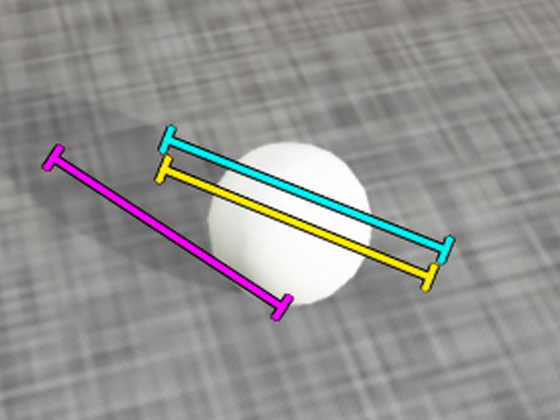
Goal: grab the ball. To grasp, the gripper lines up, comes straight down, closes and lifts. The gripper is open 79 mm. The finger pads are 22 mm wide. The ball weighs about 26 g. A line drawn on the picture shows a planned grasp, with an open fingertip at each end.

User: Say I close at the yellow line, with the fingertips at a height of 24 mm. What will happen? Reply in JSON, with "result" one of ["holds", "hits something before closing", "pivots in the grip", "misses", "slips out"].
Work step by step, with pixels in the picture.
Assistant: Open fingertips: (163, 169) and (429, 277)
Way in: clear.
The fingers overlap it by 20 mm from their tips.
Width at the pads: 42 mm
Once gripped, the pads press on it about 10° from head-on.
Weight: about 26 g
Center of mass: (289, 223), 1 mm horizontally from the middle of where it's gripped
The pads can hold that.
Answer: {"result": "holds"}
